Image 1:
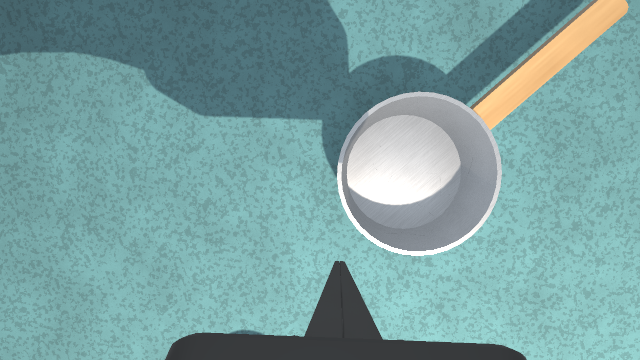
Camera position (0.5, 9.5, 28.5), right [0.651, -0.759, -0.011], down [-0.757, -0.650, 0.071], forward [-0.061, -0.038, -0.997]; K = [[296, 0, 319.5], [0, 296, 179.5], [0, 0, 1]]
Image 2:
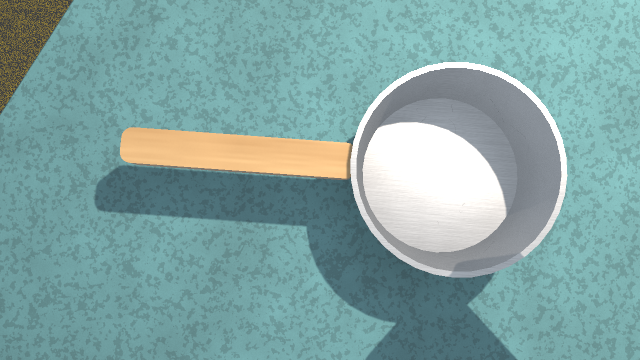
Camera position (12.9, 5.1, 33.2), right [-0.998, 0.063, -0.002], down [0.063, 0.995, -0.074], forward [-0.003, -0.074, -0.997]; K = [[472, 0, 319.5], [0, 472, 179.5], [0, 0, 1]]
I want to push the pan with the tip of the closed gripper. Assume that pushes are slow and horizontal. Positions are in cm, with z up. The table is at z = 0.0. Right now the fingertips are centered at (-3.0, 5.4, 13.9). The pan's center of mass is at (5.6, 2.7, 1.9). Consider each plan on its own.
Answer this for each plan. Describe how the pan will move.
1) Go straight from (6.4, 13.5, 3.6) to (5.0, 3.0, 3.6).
It slides, and turns counterclockwise by about 15° (seen from above).
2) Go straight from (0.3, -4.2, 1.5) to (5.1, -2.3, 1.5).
It slides, and turns counterclockwise by about 15° (seen from above).
